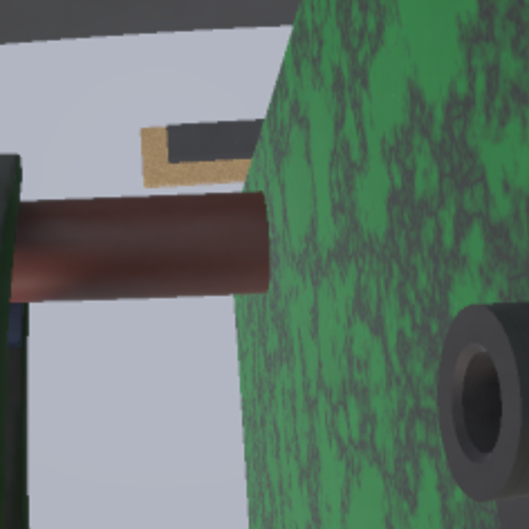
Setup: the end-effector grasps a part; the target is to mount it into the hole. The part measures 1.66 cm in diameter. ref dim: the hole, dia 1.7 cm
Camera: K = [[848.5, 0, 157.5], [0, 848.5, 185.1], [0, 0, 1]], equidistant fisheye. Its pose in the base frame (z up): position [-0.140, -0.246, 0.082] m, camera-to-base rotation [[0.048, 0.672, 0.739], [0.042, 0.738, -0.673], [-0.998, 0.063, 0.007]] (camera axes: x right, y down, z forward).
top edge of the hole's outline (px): (474, 351)
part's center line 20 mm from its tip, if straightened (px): (140, 242)
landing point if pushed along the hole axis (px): (456, 240)
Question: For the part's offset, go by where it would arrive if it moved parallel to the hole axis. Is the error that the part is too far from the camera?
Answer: Yes
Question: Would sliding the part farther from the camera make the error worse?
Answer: Yes
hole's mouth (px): (474, 403)
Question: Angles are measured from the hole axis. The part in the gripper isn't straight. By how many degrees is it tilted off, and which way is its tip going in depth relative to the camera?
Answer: 5°, tip toward the camera
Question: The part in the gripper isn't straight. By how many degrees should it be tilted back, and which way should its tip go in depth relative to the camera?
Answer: 5°, tip away from the camera
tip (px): (263, 242)
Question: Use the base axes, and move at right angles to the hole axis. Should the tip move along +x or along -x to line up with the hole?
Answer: +x
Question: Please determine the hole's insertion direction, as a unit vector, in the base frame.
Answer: [0.10, 0.00, -1.00]
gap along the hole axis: 34 mm
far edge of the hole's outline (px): (454, 399)
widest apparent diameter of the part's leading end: 102 px
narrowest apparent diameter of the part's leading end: 11 px
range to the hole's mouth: 14.3 cm
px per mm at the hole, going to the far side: 2.6
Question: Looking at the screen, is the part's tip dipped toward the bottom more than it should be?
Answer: No
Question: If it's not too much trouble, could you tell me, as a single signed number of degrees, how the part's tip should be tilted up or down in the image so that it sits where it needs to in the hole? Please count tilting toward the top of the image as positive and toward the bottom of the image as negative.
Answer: -2°
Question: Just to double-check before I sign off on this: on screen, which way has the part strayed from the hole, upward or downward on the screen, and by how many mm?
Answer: Upward, 27 mm
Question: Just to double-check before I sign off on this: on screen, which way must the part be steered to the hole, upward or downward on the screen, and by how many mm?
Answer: Downward, 27 mm
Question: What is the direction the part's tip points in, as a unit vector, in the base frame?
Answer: [0.01, 0.02, -1.00]
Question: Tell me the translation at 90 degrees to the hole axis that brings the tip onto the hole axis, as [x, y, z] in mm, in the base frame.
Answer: [10.0, 26.1, 1.0]
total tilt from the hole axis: 5 degrees
